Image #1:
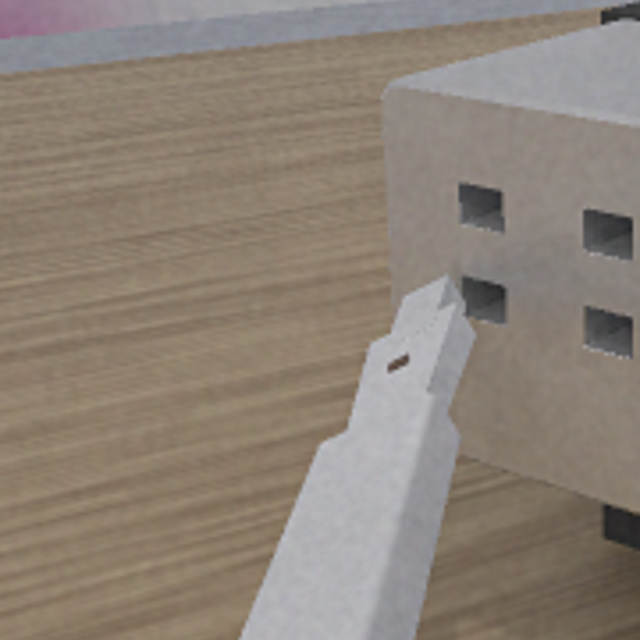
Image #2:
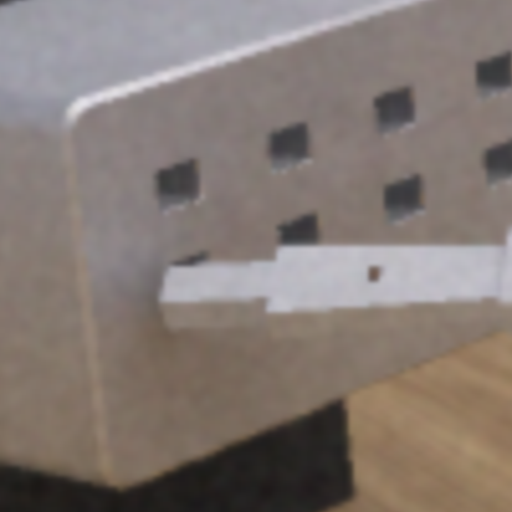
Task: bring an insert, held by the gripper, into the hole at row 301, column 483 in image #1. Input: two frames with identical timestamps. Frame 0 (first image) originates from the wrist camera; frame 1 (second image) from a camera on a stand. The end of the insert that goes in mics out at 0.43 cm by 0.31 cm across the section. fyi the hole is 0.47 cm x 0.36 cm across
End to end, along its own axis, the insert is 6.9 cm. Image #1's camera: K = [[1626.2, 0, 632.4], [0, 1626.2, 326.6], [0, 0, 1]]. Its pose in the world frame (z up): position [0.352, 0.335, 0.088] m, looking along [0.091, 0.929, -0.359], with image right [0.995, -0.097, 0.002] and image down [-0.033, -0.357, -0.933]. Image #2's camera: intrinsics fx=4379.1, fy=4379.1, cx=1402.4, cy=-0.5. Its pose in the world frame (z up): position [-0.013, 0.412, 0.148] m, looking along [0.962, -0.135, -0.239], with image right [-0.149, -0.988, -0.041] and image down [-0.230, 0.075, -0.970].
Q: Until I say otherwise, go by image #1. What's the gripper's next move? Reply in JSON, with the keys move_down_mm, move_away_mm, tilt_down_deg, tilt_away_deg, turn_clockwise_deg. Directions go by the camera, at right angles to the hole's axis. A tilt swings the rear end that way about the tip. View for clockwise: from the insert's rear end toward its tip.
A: {"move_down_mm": 1.7, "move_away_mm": -3.6, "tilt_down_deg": -16, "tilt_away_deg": 31, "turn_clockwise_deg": 27}
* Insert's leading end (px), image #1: [435, 300]
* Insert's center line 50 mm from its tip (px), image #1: [335, 610]
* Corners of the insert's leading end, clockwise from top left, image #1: [404, 295], [448, 273], [466, 304], [422, 326]
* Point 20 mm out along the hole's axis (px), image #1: [314, 376]
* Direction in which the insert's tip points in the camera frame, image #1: [0.00, -0.37, 0.93]
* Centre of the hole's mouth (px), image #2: [189, 279]
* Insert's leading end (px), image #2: [166, 297]
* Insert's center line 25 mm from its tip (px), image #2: [469, 283]
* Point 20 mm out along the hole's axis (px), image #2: [362, 309]
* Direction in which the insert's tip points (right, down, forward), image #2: [-1.00, 0.05, -0.04]
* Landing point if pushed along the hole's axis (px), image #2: [153, 295]
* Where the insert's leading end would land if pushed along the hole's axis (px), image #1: [447, 294]
